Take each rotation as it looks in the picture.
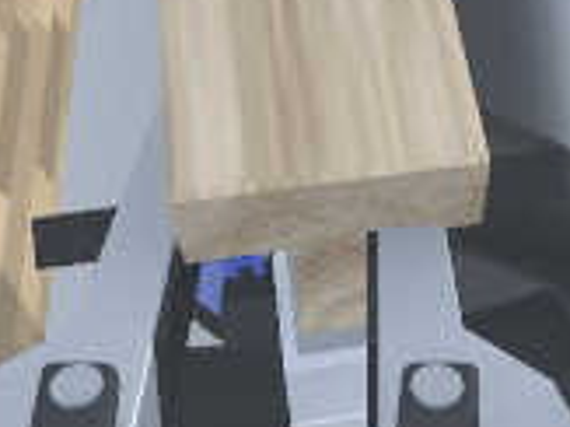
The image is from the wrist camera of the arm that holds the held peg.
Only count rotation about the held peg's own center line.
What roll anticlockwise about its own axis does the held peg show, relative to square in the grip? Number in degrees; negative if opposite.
8
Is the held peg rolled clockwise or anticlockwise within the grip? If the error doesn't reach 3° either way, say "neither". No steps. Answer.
anticlockwise
